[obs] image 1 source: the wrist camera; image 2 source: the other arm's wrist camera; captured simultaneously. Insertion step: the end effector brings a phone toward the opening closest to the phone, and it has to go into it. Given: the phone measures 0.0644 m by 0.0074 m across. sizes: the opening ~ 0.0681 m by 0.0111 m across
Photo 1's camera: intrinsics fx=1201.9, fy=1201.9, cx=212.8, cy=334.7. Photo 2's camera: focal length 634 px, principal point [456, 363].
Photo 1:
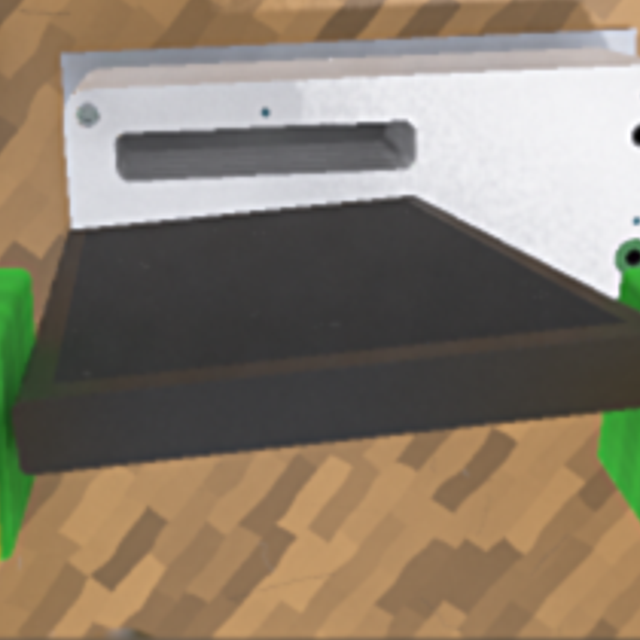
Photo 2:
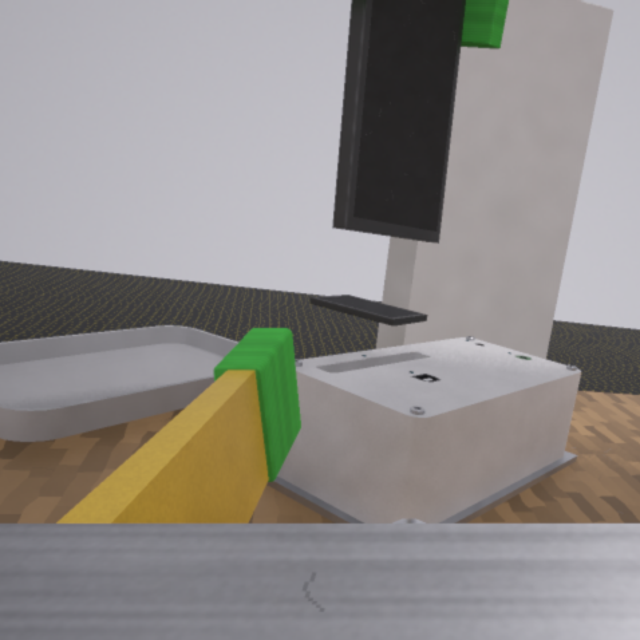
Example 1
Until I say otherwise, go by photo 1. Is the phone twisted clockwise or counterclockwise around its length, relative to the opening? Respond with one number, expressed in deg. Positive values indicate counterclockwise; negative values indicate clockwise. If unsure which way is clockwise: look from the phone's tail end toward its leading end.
+3

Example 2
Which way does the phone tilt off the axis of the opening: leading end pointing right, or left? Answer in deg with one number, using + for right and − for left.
-2

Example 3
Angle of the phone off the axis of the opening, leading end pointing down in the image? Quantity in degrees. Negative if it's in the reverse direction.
+4

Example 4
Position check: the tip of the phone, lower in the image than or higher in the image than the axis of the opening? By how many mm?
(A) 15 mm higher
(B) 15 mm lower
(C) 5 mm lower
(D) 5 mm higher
C

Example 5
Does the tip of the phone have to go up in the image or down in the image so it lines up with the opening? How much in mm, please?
up, 5 mm

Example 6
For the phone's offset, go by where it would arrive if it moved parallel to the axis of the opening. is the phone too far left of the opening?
yes

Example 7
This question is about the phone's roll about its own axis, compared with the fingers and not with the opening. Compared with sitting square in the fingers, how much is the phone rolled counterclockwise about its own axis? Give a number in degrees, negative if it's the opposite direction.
+5
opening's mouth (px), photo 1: [266, 151]
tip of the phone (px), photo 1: [245, 231]
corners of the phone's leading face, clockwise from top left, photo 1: [66, 229], [418, 194], [420, 233], [71, 269]
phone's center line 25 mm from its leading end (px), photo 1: [260, 254]
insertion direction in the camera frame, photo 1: [-0.03, -0.31, 0.95]
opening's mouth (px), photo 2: [377, 360]
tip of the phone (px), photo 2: [390, 236]
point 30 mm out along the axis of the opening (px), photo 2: [386, 296]
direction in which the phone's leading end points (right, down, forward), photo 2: [-0.12, 0.98, 0.16]
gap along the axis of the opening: 57 mm
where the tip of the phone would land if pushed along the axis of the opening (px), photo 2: [374, 365]
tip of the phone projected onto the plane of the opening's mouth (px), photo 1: [231, 175]

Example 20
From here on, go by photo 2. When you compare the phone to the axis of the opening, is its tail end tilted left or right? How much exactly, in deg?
left, 2°

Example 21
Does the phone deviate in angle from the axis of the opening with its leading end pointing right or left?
right
